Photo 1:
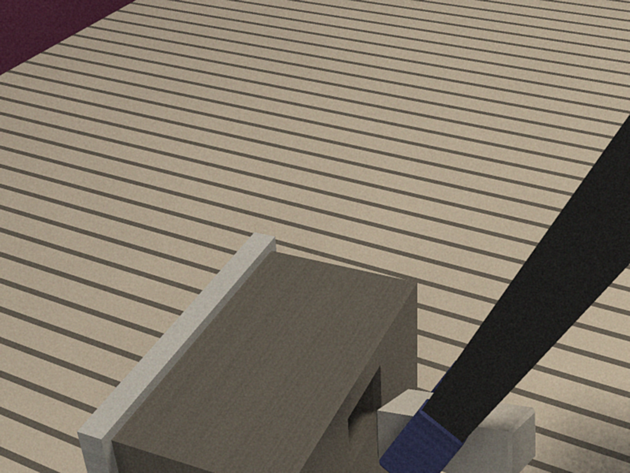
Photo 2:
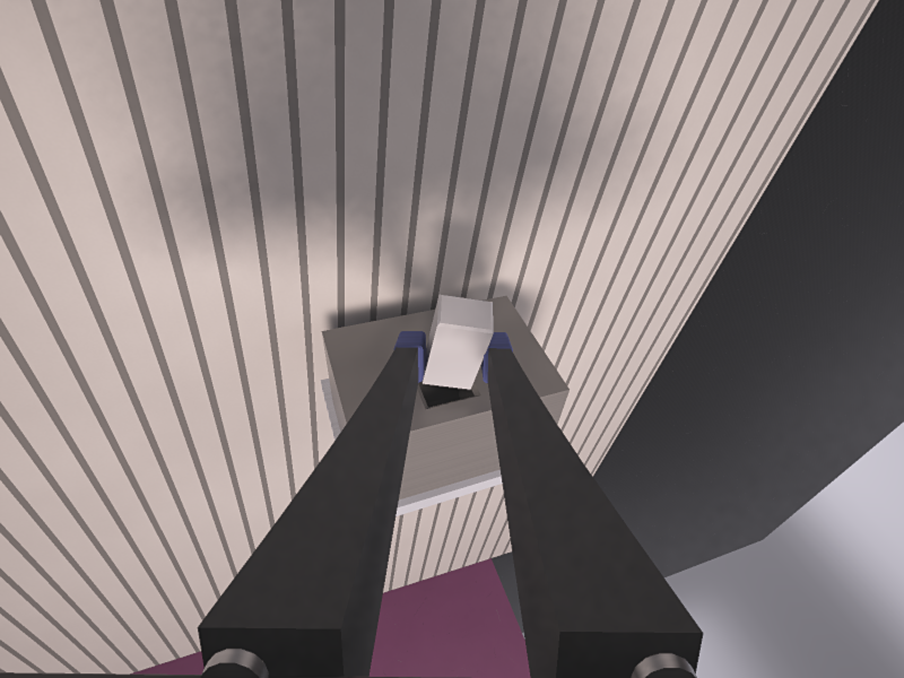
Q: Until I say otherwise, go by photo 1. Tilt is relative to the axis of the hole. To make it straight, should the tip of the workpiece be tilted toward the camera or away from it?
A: The tip should be tilted 10° toward the camera.

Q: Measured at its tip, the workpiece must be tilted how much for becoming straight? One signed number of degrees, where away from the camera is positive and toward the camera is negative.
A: -10°

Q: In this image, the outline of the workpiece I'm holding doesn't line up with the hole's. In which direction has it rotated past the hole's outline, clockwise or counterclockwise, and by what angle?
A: Clockwise, 21°.

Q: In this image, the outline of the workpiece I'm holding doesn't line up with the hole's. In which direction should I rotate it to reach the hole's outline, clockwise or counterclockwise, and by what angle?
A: Counterclockwise, 21°.

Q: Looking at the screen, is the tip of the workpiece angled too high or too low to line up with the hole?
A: Too low

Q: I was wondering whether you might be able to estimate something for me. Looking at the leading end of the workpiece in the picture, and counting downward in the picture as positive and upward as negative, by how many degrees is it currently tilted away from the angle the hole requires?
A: +5°
